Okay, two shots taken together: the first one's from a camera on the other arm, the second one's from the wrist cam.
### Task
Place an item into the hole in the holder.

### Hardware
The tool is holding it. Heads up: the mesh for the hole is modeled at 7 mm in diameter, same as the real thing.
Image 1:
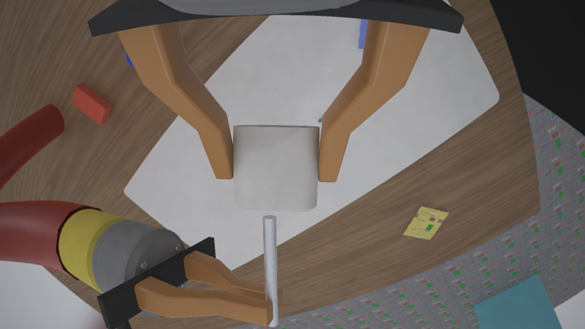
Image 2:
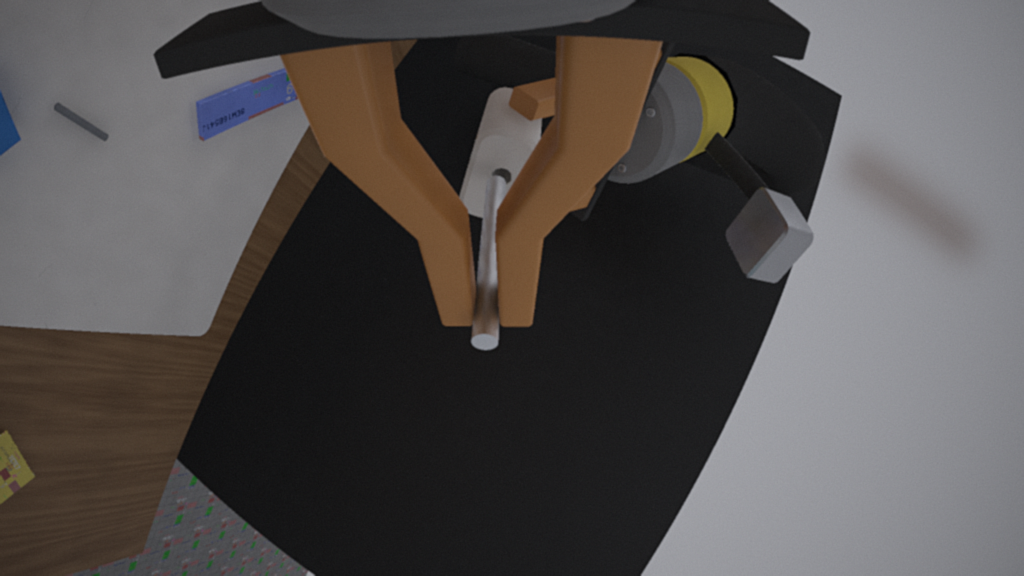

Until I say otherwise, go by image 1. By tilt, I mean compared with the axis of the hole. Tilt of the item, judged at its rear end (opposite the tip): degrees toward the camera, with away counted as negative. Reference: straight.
4°
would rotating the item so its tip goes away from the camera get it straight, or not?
no
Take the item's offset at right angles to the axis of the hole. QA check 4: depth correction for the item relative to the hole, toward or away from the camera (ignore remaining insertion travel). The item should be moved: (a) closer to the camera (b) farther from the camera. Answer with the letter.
a
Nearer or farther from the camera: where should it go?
nearer
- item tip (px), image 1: [269, 217]
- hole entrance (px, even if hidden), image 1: [271, 205]
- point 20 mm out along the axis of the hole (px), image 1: [271, 243]
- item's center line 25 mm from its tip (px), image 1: [270, 263]
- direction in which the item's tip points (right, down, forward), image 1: [0.00, -0.99, -0.11]
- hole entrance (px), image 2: [501, 176]
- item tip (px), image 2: [496, 183]
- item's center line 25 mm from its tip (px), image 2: [492, 232]
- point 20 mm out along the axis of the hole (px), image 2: [495, 211]
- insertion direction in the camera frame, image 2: [0.08, -0.71, 0.70]
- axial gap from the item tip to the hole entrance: 6.6 mm
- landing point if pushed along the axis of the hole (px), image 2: [498, 173]
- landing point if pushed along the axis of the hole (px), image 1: [269, 204]
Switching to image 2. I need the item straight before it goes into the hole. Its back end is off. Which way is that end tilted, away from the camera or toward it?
Away from the camera.
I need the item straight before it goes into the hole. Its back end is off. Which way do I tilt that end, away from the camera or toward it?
Toward the camera.
